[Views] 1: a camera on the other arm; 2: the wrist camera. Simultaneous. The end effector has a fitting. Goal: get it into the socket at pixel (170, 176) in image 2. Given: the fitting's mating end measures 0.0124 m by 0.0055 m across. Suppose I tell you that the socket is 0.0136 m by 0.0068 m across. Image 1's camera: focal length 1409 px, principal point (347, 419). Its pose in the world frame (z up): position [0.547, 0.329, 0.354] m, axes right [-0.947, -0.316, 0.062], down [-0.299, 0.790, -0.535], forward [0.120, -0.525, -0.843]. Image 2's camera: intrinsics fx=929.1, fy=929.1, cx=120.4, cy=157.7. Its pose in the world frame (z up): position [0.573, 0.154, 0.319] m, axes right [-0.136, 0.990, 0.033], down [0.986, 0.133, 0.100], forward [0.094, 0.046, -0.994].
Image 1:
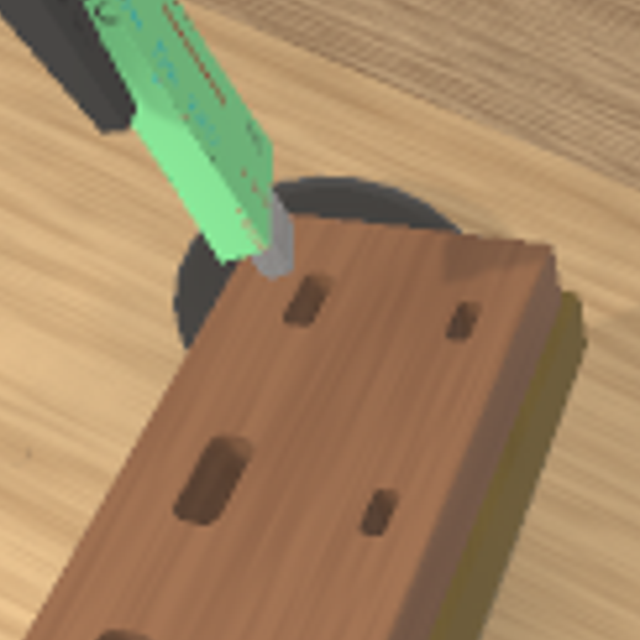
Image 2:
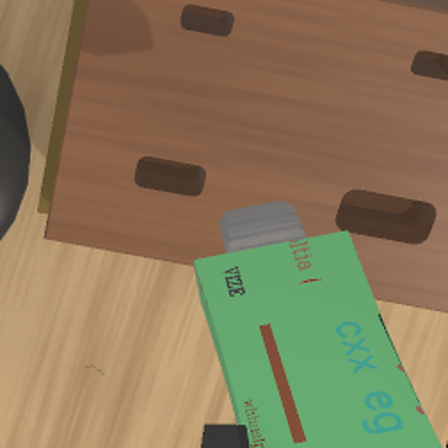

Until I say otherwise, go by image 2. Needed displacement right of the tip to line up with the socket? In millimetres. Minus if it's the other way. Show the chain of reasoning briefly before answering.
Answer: Tip at (256, 217), socket at (170, 176)
Gap along the axis ≈ 26.3 mm
Pushed straight in, it lands at (241, 154)
Its miss has a component of 73.5 px right
Scale that way ≈ 5.22 px/mm
Offset = 73.5 / 5.22 = 14.1 mm
So: -14.1
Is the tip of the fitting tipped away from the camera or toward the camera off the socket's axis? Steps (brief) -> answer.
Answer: If it were straight, the fitting would be seen about 28° from end-on
It's seen about 37° from end-on
Its tail end leans 37 - 28 = 9° away from the camera, so its tip points toward the camera
So: toward
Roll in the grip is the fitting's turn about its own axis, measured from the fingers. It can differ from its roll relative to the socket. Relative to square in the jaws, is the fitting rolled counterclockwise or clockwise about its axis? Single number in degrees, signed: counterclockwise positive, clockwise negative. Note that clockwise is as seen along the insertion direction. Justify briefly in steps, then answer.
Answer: Across its tip, its midline runs from (224, 223) to (287, 210)
Square in the fingers, that would run from (224, 218) to (287, 215)
So it's rolled about 10° counterclockwise
So: 10
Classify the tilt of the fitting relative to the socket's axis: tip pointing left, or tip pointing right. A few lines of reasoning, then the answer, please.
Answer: Tip at (256, 217)
30 mm back along its center line: (298, 340)
If it were straight, that would be at (279, 317)
The difference has a component of 16.7 px right
At about 7.39 px/mm, that's 16.7 / 7.39 = 2.3 mm
Its tail end leans asin(2.3 / 30) = 4° that way, so its tip points left
So: left
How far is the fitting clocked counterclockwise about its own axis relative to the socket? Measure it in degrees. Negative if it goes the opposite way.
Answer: 22
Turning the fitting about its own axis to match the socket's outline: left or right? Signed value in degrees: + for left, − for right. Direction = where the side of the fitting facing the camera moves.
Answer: -22
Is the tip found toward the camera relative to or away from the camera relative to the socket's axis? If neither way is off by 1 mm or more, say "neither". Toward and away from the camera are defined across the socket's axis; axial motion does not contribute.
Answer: toward
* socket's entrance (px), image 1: (308, 299)
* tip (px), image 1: (280, 252)
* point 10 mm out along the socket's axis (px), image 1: (295, 262)
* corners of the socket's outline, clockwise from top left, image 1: (306, 271), (337, 275), (310, 328), (278, 323)
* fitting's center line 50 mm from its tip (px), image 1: (138, 36)
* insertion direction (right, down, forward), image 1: [0.23, 0.61, 0.76]
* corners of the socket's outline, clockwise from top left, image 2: (139, 154), (208, 167), (200, 198), (132, 185)
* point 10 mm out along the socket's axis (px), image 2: (171, 199)
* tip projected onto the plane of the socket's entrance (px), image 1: (318, 352)
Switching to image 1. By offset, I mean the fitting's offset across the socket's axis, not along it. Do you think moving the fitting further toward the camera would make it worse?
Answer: Yes
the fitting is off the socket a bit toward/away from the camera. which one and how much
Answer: toward, 14.2 mm
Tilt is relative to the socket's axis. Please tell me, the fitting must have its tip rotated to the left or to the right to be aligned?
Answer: To the left.
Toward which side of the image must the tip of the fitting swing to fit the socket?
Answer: Left
